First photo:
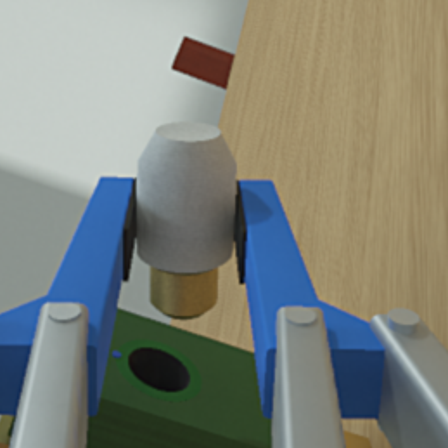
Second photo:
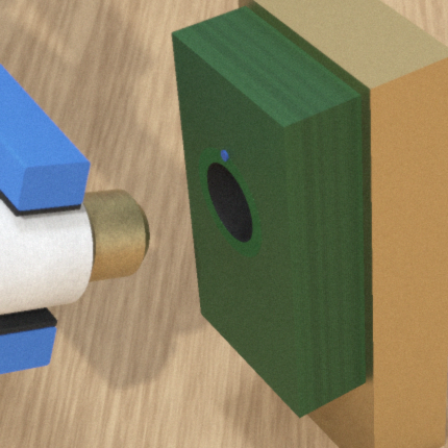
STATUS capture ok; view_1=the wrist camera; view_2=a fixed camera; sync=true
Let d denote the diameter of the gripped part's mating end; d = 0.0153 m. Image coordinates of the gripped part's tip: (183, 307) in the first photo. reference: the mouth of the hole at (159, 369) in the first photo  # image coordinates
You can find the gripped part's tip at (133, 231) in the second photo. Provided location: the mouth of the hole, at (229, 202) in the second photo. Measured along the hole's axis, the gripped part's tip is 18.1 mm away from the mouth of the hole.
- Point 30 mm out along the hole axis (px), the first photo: (205, 257)
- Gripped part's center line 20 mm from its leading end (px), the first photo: (185, 224)
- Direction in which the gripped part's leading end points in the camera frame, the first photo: [-0.04, 0.97, 0.23]
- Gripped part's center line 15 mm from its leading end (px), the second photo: (55, 241)
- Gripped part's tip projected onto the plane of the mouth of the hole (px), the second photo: (222, 192)
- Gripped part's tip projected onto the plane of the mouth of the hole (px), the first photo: (155, 374)
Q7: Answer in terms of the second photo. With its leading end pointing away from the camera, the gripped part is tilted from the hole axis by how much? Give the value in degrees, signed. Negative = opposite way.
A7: 13.1
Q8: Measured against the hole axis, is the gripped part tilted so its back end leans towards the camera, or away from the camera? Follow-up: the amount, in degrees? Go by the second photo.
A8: 13.1° towards
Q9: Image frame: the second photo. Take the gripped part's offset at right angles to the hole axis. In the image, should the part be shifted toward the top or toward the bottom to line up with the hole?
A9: Toward the bottom
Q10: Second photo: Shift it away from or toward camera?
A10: Toward
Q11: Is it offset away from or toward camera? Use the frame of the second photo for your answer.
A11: Away
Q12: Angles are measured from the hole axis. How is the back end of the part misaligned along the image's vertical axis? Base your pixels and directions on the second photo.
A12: Tilted up
